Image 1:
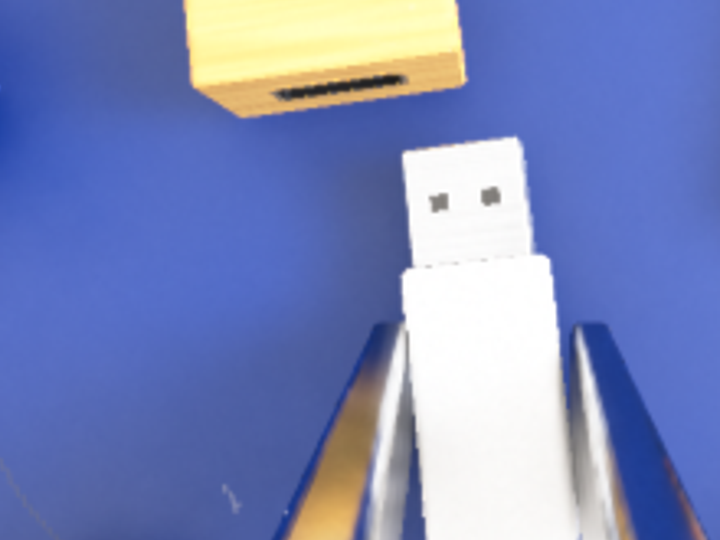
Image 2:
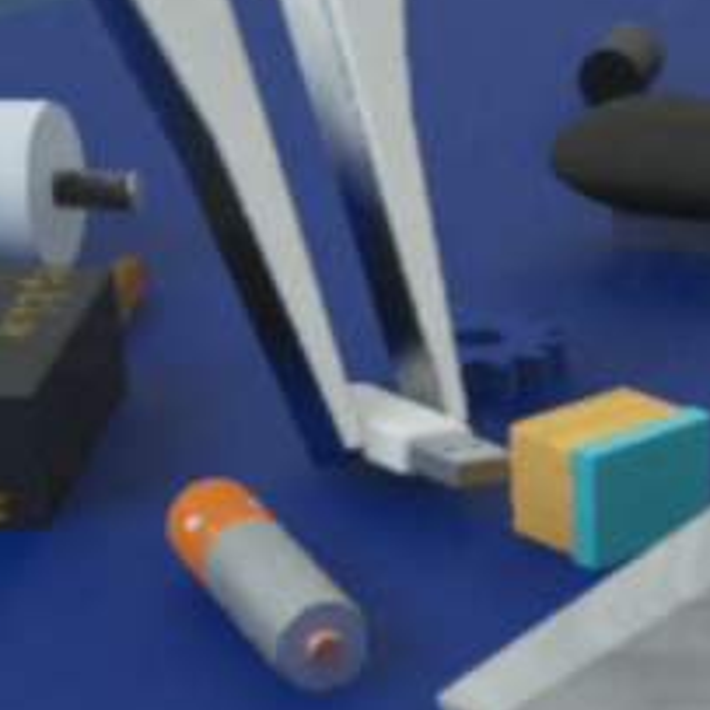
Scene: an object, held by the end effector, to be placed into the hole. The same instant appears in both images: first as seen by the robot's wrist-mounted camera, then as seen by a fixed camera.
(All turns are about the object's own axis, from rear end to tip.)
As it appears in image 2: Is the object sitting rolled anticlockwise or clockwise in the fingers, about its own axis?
clockwise
